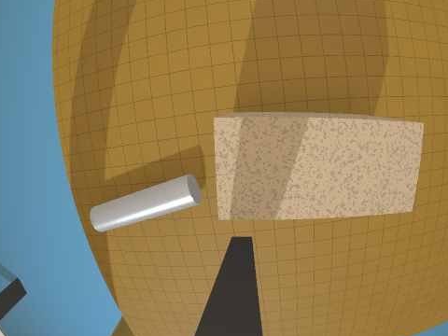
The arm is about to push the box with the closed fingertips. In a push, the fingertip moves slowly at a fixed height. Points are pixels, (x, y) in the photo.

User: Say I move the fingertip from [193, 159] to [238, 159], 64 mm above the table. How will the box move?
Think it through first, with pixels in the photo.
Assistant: In the photo, it goes mostly right.
The center of mass is at [310, 153]. Projected to the push's height, it's at [316, 158].
The push's line passes through the center of mass.
Pushing right, through the center of mass, slides it with almost no turn.
Answer: It slides along with almost no turn.
